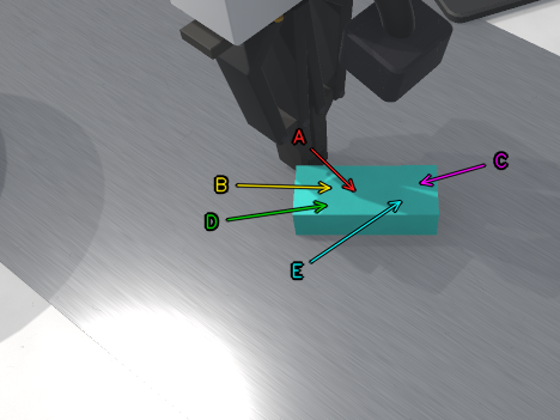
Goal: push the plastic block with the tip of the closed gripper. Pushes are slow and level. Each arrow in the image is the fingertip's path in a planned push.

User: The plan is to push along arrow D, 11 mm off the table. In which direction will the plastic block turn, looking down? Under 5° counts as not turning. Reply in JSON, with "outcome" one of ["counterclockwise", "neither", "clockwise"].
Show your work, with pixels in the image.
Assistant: The push goes from [227, 219] to [325, 205].
In the image, it goes mostly right.
The center of mass is at [366, 200].
The push's line passes through the center of mass.
Pushing right, through the center of mass, slides it with almost no turn.
Answer: {"outcome": "neither"}
